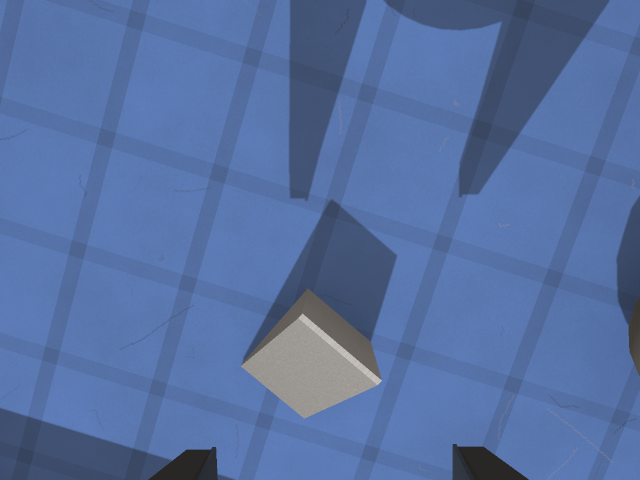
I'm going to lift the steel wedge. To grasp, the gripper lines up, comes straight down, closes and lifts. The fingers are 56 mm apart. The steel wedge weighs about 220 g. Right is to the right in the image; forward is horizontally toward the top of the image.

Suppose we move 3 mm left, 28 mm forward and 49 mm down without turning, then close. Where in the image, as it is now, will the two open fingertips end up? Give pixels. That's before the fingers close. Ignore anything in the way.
[243, 305] and [407, 302]

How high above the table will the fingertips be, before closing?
24 mm

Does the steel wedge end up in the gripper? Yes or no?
No

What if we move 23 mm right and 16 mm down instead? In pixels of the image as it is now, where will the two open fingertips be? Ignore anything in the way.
[315, 436] and [521, 434]

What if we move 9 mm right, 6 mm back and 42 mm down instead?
[276, 409] and [444, 407]

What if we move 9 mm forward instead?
[216, 434] and [453, 432]

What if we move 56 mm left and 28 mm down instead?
[57, 412] and [240, 410]
